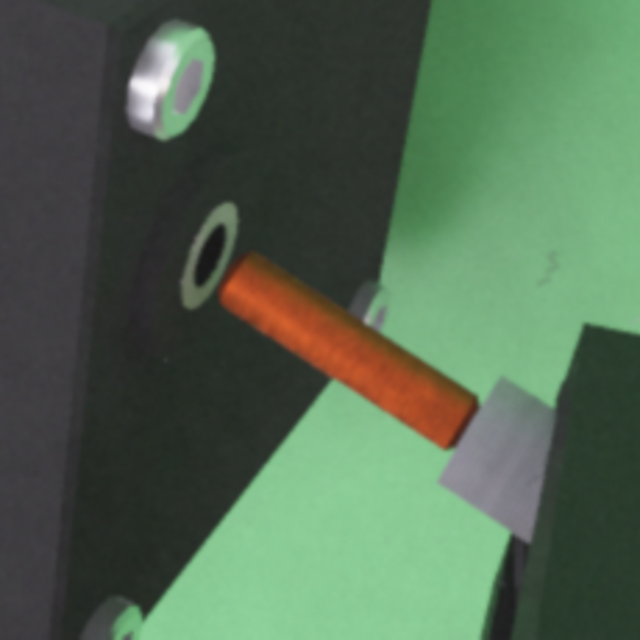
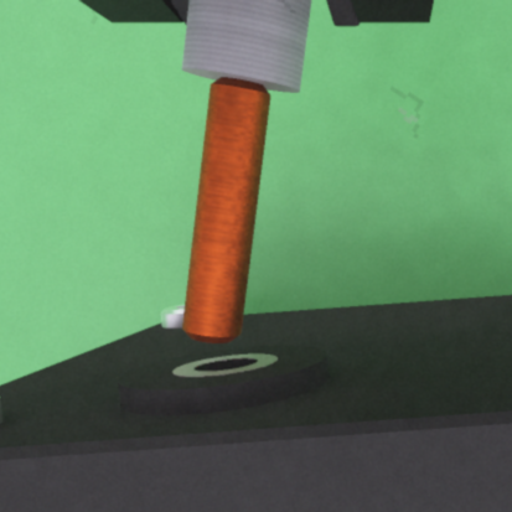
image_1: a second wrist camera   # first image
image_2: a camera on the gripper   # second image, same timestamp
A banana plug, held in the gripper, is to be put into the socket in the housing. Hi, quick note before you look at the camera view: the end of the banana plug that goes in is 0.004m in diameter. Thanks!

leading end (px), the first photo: (230, 273)
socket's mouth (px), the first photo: (209, 255)
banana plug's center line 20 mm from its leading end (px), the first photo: (497, 446)
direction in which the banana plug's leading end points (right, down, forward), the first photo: [-0.84, -0.50, 0.21]
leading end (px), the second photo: (211, 338)
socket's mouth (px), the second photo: (226, 365)
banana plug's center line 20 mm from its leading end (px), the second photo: (245, 51)
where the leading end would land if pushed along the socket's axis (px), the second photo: (214, 369)
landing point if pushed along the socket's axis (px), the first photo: (200, 260)
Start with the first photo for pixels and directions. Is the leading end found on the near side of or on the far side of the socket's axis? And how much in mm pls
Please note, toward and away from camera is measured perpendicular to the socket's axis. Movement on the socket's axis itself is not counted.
near side, 1 mm
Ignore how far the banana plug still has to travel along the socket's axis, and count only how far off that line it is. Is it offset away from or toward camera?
Toward
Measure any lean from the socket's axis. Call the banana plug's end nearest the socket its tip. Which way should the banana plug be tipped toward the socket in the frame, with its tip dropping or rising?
dropping
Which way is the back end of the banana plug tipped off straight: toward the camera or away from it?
The back end is tipped away from the camera.
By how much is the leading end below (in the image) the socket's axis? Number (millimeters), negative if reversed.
1
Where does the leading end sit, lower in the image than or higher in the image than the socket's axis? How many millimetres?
lower, 1 mm
